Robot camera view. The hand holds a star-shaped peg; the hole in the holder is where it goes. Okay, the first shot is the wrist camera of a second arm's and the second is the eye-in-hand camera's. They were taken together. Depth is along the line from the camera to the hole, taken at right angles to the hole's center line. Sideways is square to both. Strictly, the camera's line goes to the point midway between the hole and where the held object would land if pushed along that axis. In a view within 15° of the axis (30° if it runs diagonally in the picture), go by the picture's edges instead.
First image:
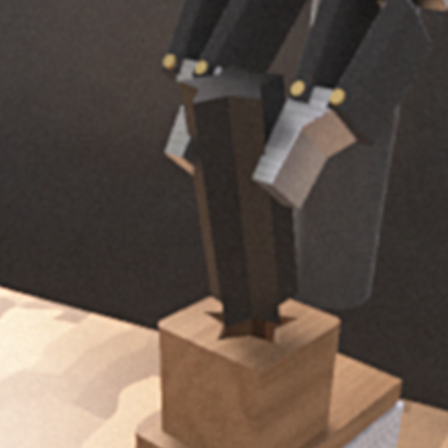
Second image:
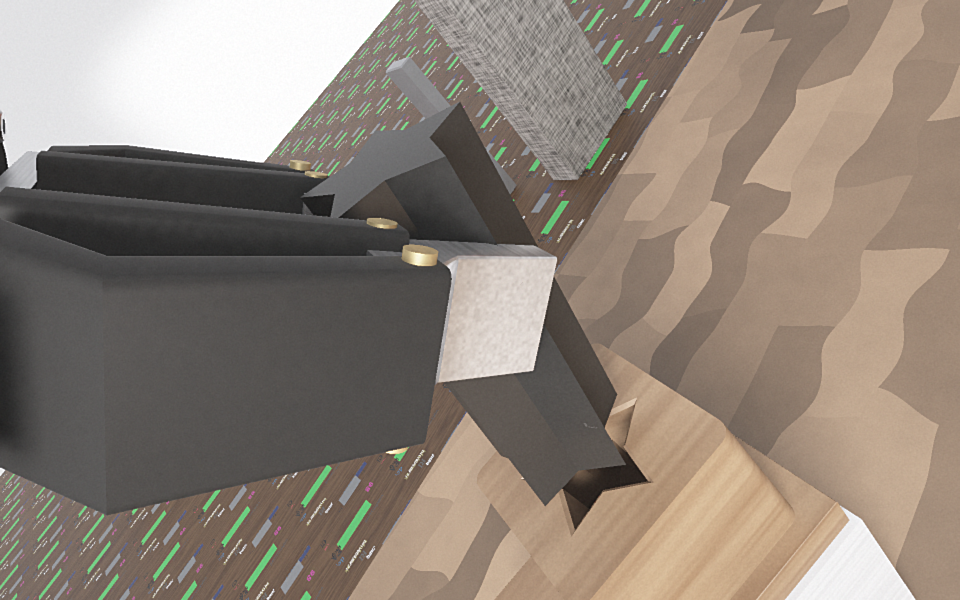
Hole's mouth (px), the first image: (250, 322)
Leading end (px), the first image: (254, 303)
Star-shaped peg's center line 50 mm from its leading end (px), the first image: (241, 186)
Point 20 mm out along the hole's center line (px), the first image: (252, 276)
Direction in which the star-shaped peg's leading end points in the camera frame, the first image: [0.07, 0.75, 0.65]
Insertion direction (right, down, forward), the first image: [-0.06, 0.84, 0.54]
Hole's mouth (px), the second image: (586, 457)
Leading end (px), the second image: (565, 440)
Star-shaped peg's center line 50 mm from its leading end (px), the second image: (475, 303)
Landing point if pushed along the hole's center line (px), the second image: (582, 455)
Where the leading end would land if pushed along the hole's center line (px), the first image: (253, 323)

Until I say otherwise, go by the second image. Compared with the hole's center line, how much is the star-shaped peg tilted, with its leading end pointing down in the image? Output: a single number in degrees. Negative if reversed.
11

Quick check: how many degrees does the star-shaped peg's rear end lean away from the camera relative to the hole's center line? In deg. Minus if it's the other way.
-1

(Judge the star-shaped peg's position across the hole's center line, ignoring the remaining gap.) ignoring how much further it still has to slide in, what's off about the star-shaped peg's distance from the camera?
it's too far

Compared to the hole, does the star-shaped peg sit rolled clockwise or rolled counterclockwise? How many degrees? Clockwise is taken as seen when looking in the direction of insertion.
0°

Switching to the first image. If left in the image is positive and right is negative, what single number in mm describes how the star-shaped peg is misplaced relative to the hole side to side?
-1.2 mm
